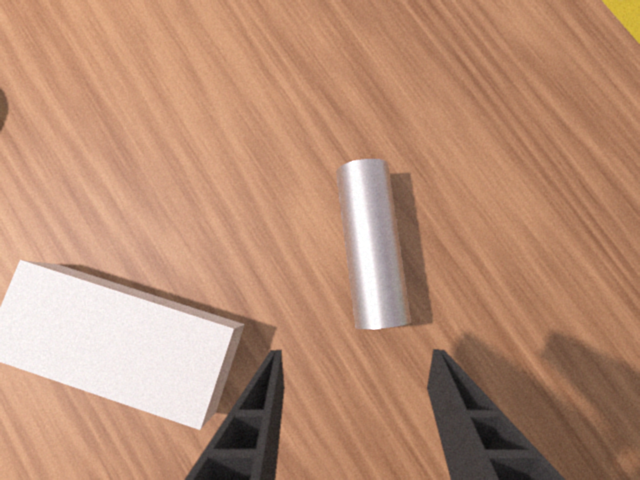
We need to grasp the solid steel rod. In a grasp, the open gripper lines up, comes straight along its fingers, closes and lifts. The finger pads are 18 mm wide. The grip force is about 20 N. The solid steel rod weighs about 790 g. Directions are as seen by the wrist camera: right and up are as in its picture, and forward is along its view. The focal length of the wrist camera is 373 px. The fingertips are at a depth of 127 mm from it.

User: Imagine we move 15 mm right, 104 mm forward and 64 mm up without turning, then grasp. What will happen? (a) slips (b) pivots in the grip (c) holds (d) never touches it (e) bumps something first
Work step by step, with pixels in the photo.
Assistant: Open fingertips: (323, 207) and (404, 207)
Their height above the table: 33 mm
Way in: clear.
The fingers overlap it by 8 mm from their tips.
They meet a corner or a slope.
That's too steep for friction to hold.
Answer: a

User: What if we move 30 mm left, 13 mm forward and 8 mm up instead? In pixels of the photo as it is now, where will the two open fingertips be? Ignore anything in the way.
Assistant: (207, 336) and (340, 336)

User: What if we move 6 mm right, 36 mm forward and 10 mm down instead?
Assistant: (305, 364) and (419, 364)

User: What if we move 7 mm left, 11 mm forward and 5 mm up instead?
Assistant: (268, 346) and (403, 346)

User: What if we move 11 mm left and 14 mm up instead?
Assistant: (251, 327) and (398, 327)

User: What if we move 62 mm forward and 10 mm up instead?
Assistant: (295, 306) and (393, 306)

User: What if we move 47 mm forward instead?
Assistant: (293, 335) and (400, 335)

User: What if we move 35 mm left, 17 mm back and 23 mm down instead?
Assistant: (161, 465) and (328, 465)
